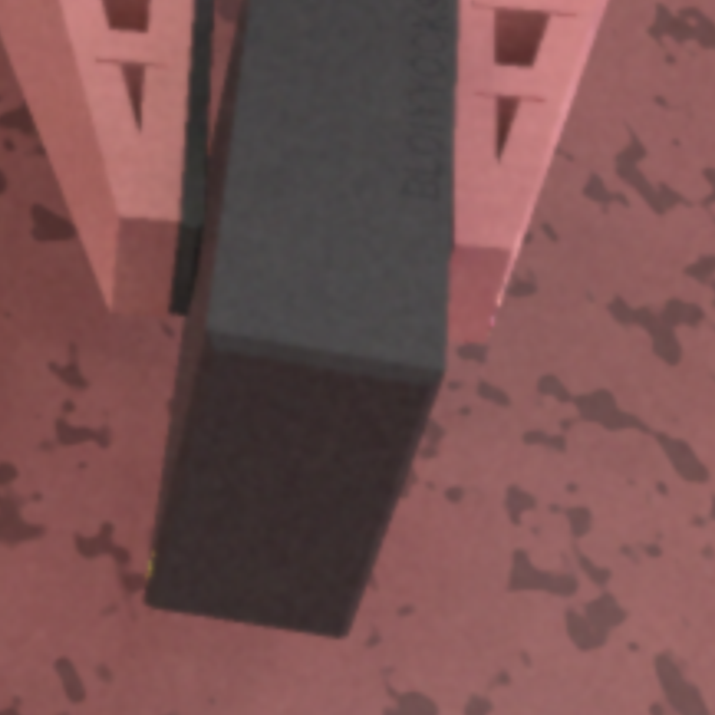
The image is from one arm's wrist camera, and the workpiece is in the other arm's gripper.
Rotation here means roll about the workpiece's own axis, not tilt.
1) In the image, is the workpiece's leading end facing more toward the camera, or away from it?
Toward
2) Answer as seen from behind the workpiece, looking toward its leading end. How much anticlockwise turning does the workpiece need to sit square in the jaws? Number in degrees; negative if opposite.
-3
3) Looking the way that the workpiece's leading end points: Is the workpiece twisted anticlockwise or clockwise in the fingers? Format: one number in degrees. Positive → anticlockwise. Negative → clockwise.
3
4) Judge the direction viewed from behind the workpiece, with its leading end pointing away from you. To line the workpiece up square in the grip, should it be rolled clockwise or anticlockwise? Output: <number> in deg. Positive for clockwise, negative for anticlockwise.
3
